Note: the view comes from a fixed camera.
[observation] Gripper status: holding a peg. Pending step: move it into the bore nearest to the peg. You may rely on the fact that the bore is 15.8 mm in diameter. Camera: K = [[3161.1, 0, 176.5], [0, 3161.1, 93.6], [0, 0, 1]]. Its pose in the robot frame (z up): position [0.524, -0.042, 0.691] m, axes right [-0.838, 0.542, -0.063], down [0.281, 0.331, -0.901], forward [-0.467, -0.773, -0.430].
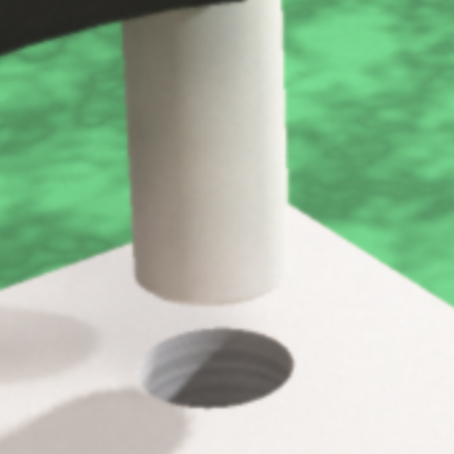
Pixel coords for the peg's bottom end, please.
(212, 278)
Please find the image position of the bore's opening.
(215, 367)
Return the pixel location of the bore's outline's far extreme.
(213, 328)
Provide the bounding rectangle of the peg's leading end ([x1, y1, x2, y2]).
[142, 251, 281, 306]
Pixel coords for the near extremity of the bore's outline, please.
(218, 408)
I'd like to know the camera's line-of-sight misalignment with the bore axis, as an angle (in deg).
59.6 deg
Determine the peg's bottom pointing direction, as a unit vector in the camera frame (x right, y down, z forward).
[0.04, 0.94, 0.34]
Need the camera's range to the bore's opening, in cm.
31.7 cm
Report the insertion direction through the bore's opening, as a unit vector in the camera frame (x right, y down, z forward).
[0.06, 0.90, 0.43]
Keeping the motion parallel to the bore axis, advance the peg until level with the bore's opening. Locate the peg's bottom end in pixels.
(218, 370)
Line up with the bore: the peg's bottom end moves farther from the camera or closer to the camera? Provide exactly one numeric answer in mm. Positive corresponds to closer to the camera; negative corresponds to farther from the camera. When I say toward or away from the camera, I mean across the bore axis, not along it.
-0.7
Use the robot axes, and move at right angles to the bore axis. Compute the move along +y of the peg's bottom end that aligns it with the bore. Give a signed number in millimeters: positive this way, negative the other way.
-0.7
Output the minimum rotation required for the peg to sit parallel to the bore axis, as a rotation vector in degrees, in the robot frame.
[-4, 4, 0]
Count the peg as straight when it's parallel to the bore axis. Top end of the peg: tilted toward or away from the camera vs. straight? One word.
away
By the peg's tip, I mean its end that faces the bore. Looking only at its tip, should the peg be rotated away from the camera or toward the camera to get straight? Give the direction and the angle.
Away from the camera, 5.9°
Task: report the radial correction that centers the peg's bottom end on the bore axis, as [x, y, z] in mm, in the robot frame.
[-0.1, -0.7, 0.0]
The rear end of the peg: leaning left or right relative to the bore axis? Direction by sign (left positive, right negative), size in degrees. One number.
-1.3
